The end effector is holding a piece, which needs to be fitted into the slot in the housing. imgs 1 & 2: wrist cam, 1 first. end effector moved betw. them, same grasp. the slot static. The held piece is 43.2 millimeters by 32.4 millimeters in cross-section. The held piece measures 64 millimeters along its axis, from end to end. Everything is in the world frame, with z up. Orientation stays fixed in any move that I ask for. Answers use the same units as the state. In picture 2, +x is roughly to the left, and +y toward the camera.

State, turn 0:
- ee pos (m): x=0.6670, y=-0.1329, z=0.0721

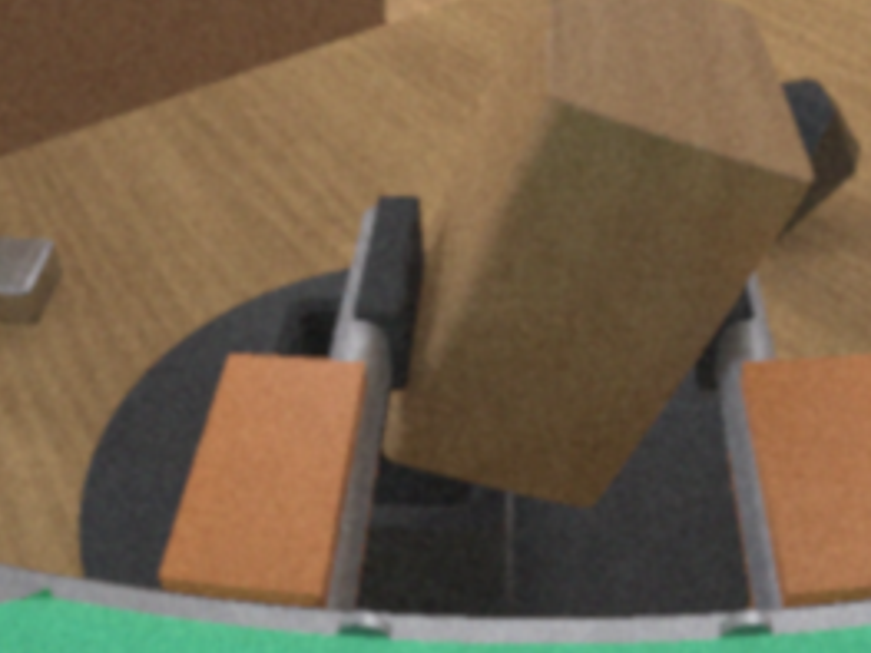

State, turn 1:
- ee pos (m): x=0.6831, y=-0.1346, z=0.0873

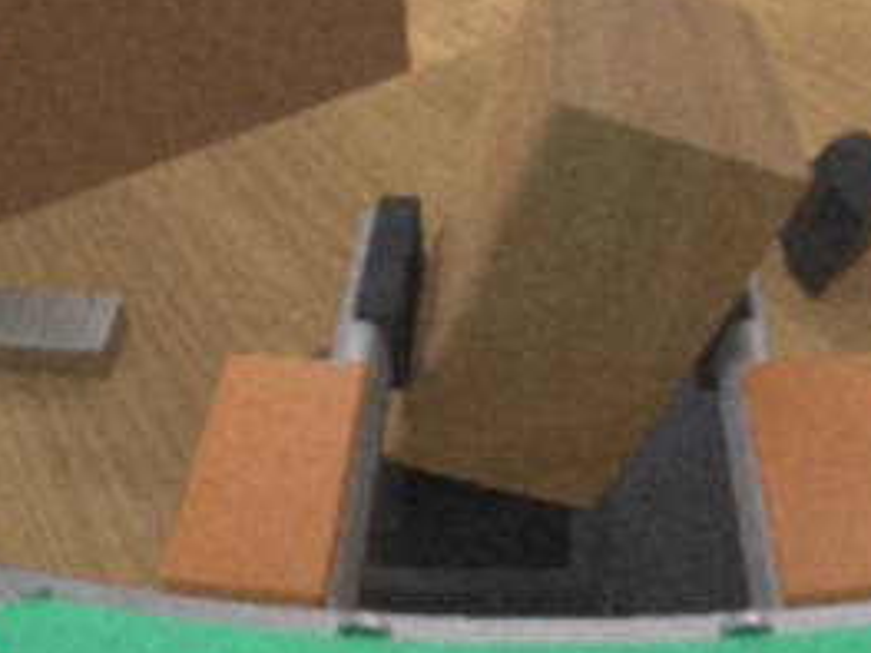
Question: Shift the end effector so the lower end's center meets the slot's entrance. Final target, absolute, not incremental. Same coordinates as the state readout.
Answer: x=0.6875, y=-0.1373, z=0.0639

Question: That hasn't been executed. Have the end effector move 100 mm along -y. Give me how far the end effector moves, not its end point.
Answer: x=0.0000, y=-0.1000, z=0.0000

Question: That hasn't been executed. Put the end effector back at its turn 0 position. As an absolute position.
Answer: x=0.6670, y=-0.1329, z=0.0721
